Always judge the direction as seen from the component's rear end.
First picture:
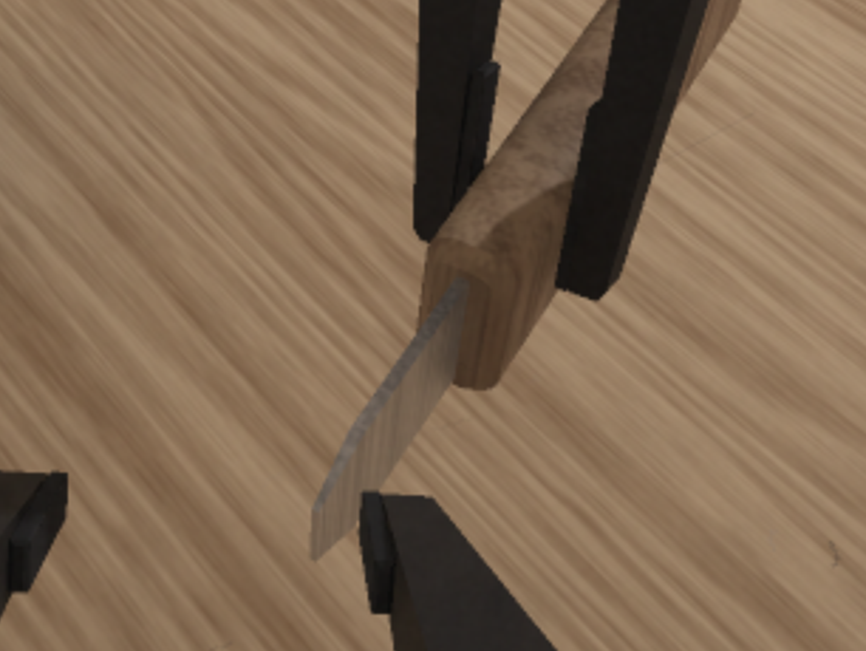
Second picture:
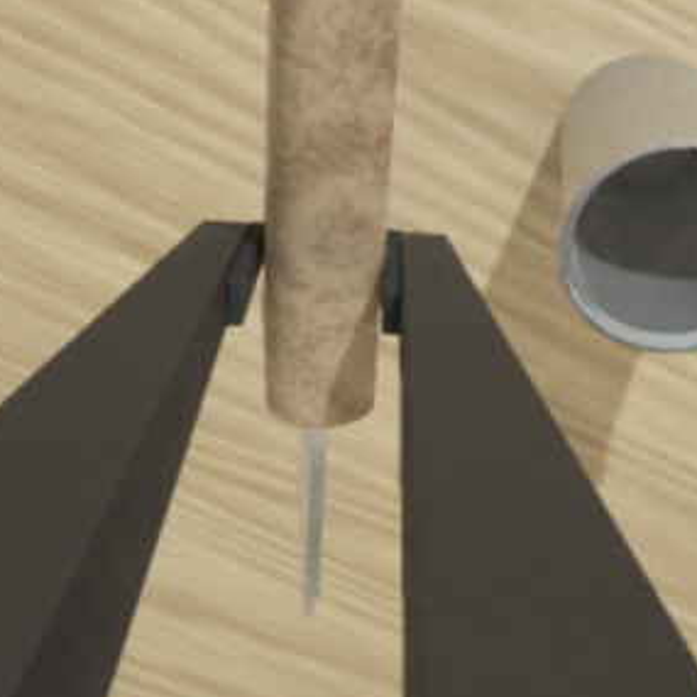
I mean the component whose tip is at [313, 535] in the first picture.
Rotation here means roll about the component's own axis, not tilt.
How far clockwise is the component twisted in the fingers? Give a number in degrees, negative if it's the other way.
-7
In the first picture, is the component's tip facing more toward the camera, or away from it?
toward
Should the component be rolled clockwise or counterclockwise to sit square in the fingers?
clockwise
